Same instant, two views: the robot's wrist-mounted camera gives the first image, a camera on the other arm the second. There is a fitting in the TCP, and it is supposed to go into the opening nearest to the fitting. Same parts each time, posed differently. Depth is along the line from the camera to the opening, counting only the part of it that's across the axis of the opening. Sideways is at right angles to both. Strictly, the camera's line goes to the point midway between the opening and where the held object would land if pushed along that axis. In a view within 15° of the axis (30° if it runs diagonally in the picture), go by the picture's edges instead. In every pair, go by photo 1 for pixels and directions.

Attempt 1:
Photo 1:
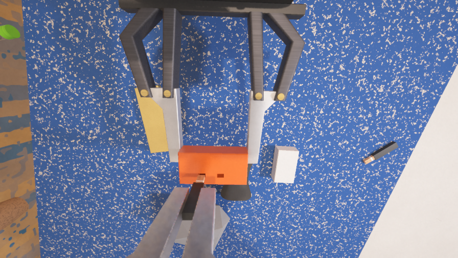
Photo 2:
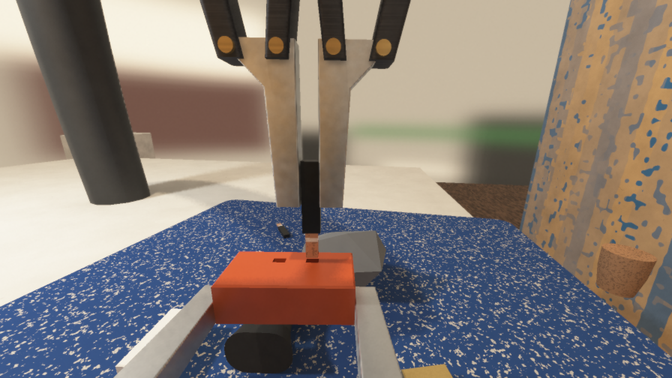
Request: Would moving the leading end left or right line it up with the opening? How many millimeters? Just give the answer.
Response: 0.0 mm
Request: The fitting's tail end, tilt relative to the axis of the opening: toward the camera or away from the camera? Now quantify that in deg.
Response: 0°
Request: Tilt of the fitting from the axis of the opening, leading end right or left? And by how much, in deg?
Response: 0°
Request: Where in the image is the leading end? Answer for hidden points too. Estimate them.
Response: (201, 176)
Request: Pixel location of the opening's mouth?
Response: (202, 175)
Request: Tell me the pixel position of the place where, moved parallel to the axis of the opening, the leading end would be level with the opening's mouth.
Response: (202, 175)
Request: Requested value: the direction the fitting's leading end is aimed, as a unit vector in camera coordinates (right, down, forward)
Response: [-0.02, -0.26, 0.97]

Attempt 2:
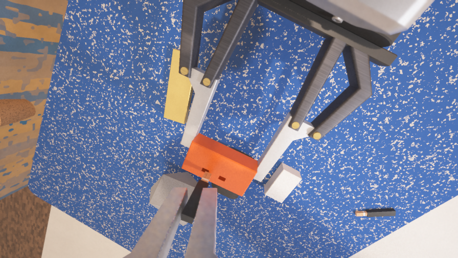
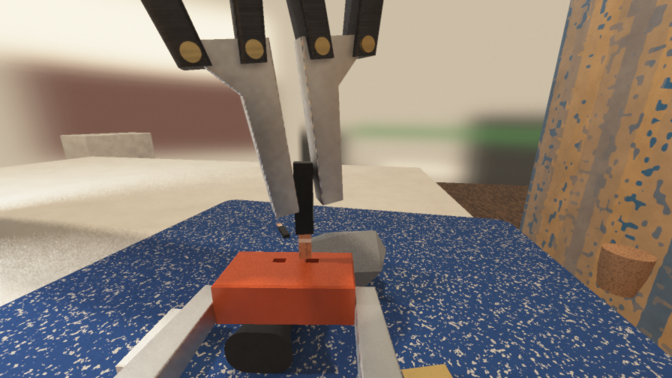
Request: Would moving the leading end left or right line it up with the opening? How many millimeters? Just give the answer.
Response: 2.9 mm left
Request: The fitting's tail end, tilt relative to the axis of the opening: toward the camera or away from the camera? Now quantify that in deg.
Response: 0°
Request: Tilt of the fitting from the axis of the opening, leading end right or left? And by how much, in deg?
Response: 0°
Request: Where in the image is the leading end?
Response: (208, 173)
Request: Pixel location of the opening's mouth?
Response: (205, 170)
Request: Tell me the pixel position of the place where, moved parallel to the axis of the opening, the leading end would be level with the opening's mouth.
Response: (208, 172)
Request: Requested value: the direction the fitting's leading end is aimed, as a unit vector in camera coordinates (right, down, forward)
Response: [0.14, -0.36, 0.92]

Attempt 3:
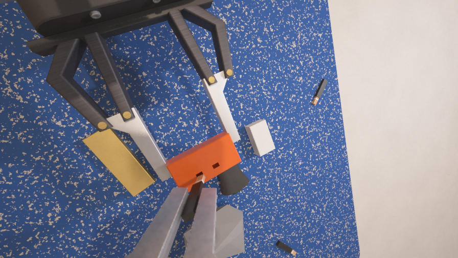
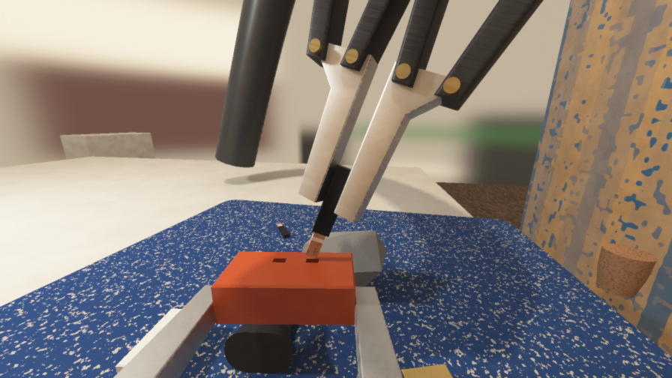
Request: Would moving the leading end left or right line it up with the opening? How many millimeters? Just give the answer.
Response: 0.7 mm left
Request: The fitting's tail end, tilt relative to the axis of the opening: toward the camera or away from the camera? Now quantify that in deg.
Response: 2° away
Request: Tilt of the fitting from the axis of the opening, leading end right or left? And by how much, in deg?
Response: 21° right
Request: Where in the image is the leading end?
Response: (201, 176)
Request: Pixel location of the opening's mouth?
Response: (199, 174)
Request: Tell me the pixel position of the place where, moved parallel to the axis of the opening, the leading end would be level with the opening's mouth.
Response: (201, 176)
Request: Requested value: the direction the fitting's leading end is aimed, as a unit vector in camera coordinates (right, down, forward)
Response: [-0.02, -0.26, 0.97]

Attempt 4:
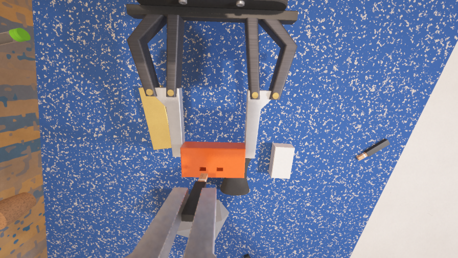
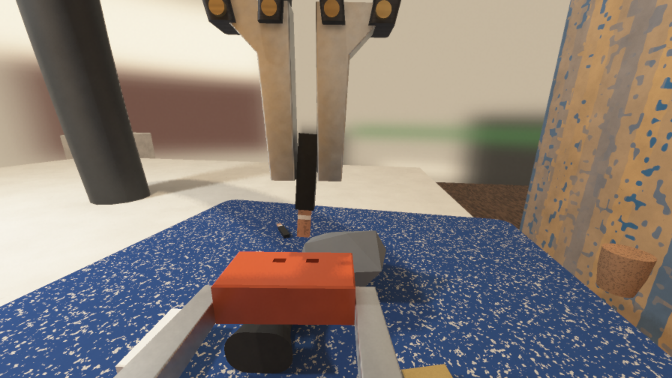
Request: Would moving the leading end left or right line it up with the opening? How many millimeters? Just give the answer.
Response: 2.6 mm left
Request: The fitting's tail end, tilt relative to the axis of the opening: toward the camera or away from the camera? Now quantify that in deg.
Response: 5° away
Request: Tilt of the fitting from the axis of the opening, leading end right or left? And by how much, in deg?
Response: 3° right
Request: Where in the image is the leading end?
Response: (204, 174)
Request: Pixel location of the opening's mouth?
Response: (202, 169)
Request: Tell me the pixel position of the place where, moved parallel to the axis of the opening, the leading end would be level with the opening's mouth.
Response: (206, 167)
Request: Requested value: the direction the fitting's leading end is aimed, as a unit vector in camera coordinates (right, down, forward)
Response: [0.05, -0.32, 0.94]
